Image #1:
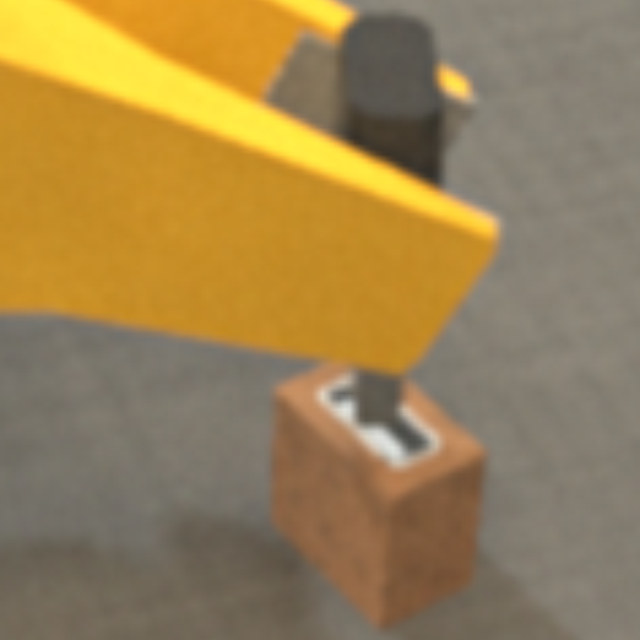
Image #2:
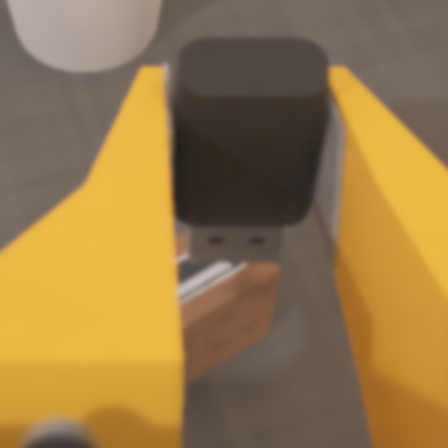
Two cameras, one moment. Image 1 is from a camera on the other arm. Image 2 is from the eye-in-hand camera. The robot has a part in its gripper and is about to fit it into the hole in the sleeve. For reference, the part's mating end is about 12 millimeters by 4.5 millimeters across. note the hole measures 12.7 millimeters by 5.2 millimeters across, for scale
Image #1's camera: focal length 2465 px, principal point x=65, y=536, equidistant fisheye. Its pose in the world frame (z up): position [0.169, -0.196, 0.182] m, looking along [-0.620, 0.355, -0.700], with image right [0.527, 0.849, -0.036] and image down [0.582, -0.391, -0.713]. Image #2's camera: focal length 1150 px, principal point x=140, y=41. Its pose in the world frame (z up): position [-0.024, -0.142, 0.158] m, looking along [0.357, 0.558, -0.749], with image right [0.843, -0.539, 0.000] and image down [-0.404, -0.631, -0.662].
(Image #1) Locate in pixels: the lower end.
x=373, y=387
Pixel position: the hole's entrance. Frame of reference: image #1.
x=379, y=419
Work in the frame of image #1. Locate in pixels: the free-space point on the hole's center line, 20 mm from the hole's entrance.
x=389, y=262
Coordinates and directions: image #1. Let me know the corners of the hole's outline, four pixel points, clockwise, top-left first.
x=321, y=394, x=362, y=375, x=438, y=445, x=397, y=465
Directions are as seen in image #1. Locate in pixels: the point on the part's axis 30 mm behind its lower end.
x=388, y=133
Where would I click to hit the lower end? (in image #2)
x=232, y=249
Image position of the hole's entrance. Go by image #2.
x=197, y=270
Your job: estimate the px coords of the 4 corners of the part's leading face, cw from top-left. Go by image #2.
x=187, y=234, x=276, y=234, x=279, y=263, x=188, y=263
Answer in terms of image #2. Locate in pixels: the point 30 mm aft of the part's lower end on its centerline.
x=248, y=109
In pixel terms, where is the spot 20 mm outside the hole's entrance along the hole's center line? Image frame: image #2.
x=203, y=189
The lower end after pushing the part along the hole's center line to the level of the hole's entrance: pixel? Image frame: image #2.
x=229, y=279
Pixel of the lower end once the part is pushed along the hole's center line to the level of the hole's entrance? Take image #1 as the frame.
x=369, y=449
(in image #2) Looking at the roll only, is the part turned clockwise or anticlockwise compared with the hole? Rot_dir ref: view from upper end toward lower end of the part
clockwise
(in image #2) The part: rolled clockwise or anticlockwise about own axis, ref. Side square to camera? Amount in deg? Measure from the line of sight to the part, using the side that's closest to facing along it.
anticlockwise, 9 degrees
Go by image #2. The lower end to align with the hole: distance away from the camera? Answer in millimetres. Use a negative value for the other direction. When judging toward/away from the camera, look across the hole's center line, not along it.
1
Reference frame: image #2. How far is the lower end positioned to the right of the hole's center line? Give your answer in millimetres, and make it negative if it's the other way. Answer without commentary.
5
